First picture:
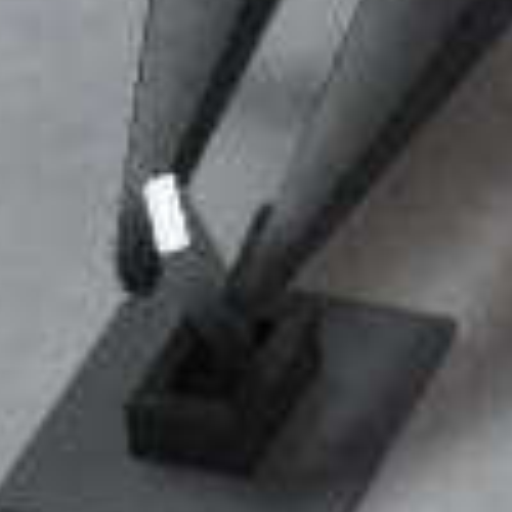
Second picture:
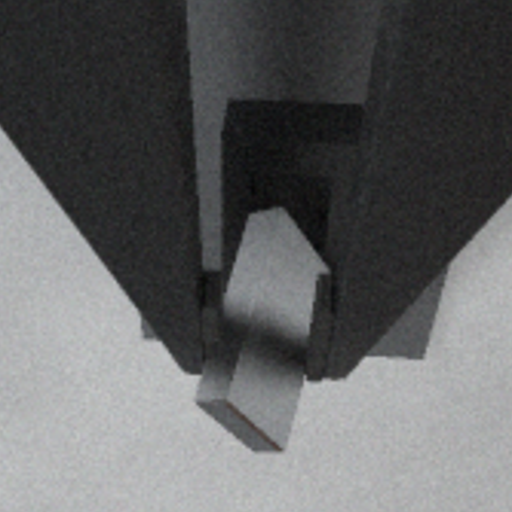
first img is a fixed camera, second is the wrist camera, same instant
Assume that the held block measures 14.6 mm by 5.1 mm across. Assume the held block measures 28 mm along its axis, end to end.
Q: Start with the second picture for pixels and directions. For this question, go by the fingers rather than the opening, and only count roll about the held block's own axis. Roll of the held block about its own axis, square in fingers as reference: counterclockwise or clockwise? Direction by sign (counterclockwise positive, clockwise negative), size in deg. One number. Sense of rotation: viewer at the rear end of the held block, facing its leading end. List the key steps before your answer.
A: Across its leading end, its midline runs from [280, 245] to [306, 240]
Square in the fingers, that would run from [278, 239] to [308, 245]
So it's rolled about 32° counterclockwise
Answer: 32
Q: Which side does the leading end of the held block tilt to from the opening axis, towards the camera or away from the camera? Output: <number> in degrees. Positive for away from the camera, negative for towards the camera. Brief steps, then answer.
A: If it were straight, the held block would be seen about 36° from end-on
It's seen about 56° from end-on
Its rear end leans 56 - 36 = 20° away from the camera, so its leading end points towards the camera
Answer: -20
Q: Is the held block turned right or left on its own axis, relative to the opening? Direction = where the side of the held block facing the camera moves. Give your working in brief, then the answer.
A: Across its leading end, its midline runs from [280, 245] to [306, 240]
Matched to the opening, that would run from [278, 240] to [308, 245]
So it's rolled about 30° left
Answer: Left
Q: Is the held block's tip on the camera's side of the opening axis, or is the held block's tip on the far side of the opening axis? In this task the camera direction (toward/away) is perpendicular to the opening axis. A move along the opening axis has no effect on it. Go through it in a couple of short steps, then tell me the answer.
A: The second picture: leading end at [293, 242], opening at [287, 240]
The first picture: leading end at [232, 330], opening at [222, 355]
Let g be the gap along the axis, d the offset away from the second picture's camera, and s the offset to the right in the second picture
s ≈ 0.9 mm
In the second picture it looks 0.2 mm out along the axis: 0.59 g + 0.81 d = 0.2
In the first picture it looks 3.4 mm out along the axis: 0.79 g - 0.54 d - 0.28 s = 3.4
Solving: g = 3.2 mm, d = -2.1 mm
Answer: Camera's side
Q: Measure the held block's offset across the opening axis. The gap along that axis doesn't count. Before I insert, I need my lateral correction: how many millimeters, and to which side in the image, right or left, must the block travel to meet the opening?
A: 0.9 mm, left
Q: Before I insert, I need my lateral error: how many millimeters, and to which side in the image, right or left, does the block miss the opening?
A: 0.9 mm, right
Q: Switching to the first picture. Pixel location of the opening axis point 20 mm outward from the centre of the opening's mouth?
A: [212, 243]
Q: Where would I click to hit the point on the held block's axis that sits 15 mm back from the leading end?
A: [197, 269]
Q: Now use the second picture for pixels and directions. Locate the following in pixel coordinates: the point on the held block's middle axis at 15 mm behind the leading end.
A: [265, 340]
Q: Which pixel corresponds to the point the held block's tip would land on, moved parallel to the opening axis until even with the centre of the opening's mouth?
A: [295, 228]
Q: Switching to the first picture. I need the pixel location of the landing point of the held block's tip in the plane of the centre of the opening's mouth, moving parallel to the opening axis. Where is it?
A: [234, 347]
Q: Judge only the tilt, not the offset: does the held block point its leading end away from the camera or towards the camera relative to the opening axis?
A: Away
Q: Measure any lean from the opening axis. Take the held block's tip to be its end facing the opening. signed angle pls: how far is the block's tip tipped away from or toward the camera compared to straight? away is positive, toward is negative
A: +13°
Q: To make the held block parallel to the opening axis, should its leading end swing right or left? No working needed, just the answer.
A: Left
